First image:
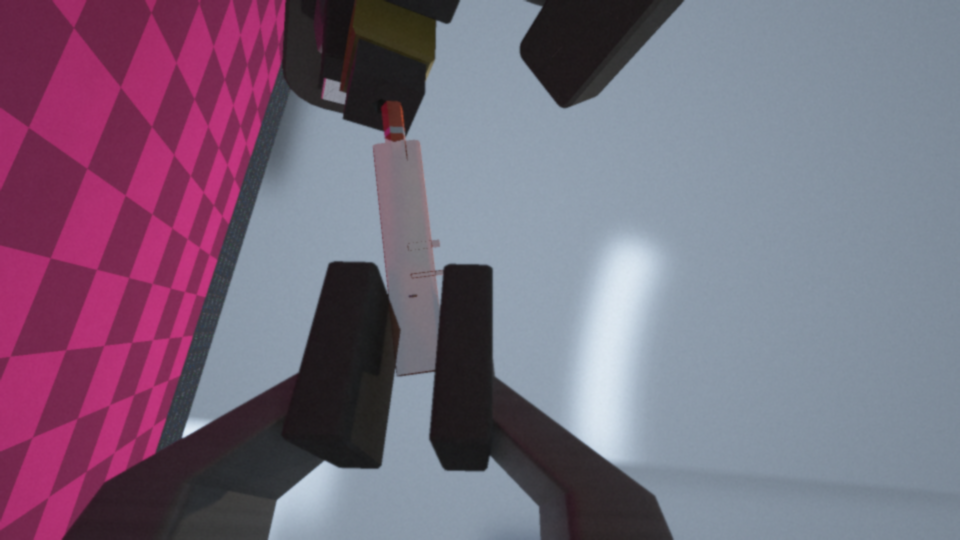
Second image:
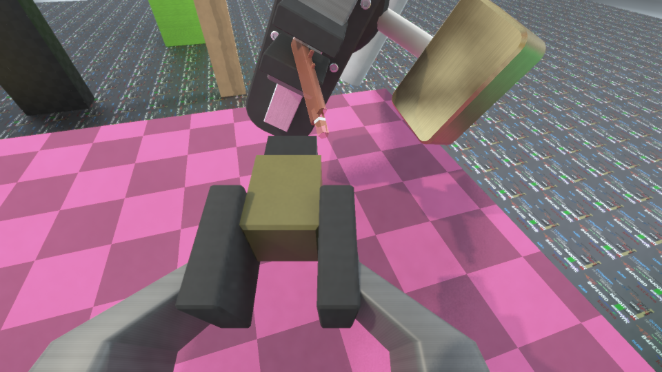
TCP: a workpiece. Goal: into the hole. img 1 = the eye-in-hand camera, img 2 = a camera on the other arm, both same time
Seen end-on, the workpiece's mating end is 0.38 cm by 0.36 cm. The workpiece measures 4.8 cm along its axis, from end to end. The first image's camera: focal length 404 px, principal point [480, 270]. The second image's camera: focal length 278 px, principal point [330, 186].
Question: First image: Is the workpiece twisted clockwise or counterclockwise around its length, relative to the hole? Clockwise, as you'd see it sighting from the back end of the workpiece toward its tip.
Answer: counterclockwise
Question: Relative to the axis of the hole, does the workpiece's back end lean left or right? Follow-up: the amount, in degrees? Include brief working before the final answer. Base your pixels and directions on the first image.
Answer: Tip at [392, 105]
30 mm back along its center line: [410, 266]
If it were straight, that would be at [380, 250]
The difference has a component of 33.6 px right
At about 6.21 px/mm, that's 33.6 / 6.21 = 5.4 mm
Its back end leans asin(5.4 / 30) = 10° that way, so its tip points left
=> right, 10°
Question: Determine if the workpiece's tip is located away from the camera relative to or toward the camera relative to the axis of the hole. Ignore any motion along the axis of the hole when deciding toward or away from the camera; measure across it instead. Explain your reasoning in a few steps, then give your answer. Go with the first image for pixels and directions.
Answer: The first image: tip at [392, 105], hole at [382, 106]
The second image: tip at [323, 135], hole at [295, 153]
Let g be the gap along the axis, d the offset away from the first image's camera, and s the offset to the right in the first image
s ≈ 1.8 mm
In the first image it looks -0.5 mm out along the axis: 0.7 g + 0.72 d - 0.01 s = -0.5
In the second image it looks 8.4 mm across the axis (right is positive): -1.0 d = 8.4
Solving: g = 8.0 mm, d = -8.4 mm
=> toward
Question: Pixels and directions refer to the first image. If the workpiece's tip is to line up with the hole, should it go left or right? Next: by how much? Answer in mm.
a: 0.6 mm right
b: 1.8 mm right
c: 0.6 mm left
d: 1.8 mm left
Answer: d
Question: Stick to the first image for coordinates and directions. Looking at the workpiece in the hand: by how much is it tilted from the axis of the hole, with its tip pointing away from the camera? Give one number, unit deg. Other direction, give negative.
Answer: -16
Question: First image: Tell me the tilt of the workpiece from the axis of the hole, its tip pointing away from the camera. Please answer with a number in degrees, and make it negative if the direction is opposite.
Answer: -16
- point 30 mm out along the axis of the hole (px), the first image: [370, 230]
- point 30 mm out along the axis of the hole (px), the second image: [301, 97]
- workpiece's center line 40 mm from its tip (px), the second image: [300, 52]
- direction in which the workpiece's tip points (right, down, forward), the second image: [0.23, 0.88, -0.43]
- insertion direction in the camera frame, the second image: [0.00, 0.77, -0.63]
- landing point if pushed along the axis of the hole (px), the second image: [323, 152]
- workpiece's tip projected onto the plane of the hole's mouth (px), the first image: [394, 75]
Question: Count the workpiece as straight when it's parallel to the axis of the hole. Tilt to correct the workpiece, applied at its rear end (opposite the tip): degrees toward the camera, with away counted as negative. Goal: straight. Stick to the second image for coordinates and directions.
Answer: -12°
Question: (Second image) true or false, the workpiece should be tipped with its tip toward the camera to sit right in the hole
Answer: true
